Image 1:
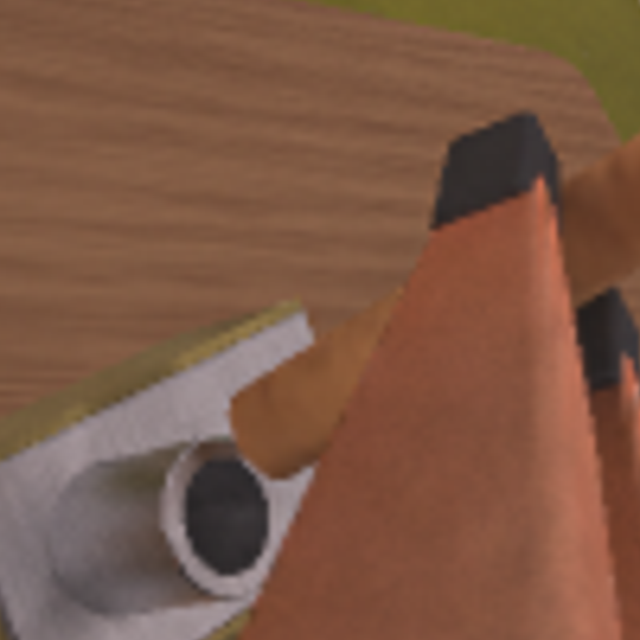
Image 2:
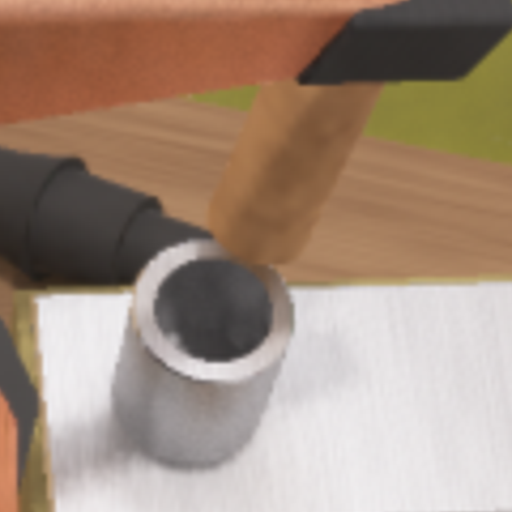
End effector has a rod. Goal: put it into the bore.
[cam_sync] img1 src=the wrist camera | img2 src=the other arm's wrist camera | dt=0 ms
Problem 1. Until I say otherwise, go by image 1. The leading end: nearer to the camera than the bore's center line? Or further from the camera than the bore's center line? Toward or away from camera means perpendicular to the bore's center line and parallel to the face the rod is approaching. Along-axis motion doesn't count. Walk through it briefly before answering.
Image 1: leading end at (265, 433), bore at (227, 515)
Image 2: leading end at (256, 227), bore at (213, 309)
Let g be the gap along the axis, d the offset away from image 1's camera, and s the offset downward in image 1
s ≈ -8.6 mm
In image 1 it looks 6.0 mm out along the axis: 0.69 g + 0.72 d + 0.02 s = 6.0
In image 2 it looks 2.1 mm across the axis (right is positive): 0.99 d + 0.11 s = 2.1
Solving: g = 5.7 mm, d = 3.1 mm
So: Further
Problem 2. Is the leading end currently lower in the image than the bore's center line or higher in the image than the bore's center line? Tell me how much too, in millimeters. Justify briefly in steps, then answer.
Leading end at (265, 433), bore at (227, 515)
Gap along the axis ≈ 5.8 mm
Pushed straight in, it lands at (232, 441)
Its miss has a component of 71.6 px toward the top of the picture
Scale that way ≈ 8.33 px/mm
Offset = 71.6 / 8.33 = 8.6 mm
So: 8.6 mm higher
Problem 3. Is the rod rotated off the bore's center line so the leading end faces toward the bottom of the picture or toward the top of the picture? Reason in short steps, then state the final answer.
Leading end at (265, 433)
50 mm back along its center line: (593, 230)
If it were straight, that would be at (606, 353)
The difference has a component of 127.1 px toward the top of the picture
At about 9.48 px/mm, that's 127.1 / 9.48 = 13.4 mm
Its tail end leans asin(13.4 / 50) = 16° that way, so its leading end points toward the bottom of the picture
So: Down
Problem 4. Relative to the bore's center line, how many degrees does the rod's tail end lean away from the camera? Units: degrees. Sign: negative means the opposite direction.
+8
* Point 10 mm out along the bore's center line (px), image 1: (286, 504)
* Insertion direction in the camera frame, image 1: [-0.77, 0.28, 0.58]
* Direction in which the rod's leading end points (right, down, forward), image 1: [-0.76, 0.52, 0.39]
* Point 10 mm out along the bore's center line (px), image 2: (226, 265)
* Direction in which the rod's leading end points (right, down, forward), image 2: [-0.24, 0.58, 0.78]
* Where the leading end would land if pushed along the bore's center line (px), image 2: (248, 253)
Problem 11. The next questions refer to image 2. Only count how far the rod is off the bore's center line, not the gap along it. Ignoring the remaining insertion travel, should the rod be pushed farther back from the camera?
No.
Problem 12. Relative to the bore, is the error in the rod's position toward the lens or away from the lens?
Away from the lens
